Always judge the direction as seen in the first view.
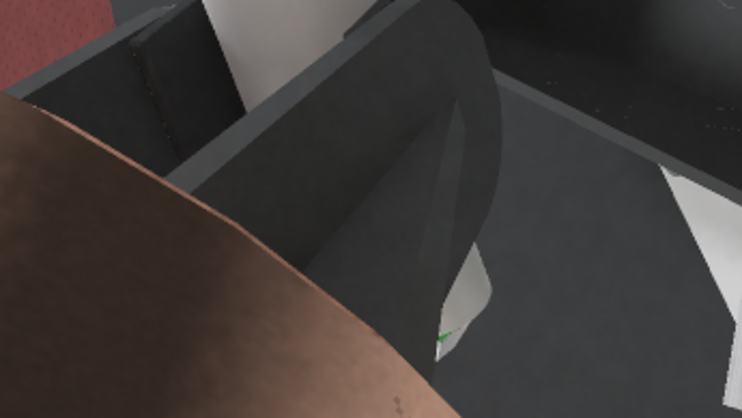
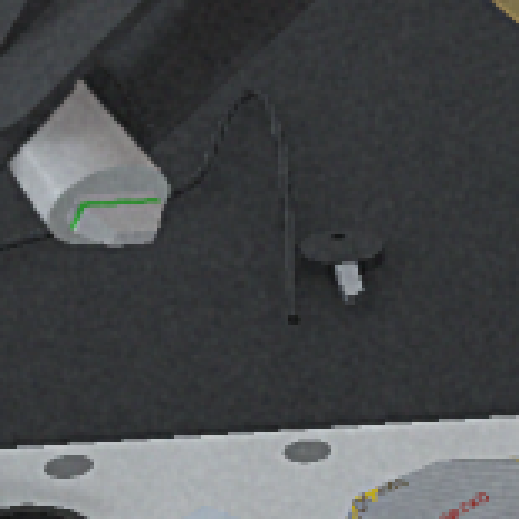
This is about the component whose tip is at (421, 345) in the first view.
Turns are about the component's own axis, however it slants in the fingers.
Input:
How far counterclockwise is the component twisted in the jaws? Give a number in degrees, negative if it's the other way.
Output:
-24
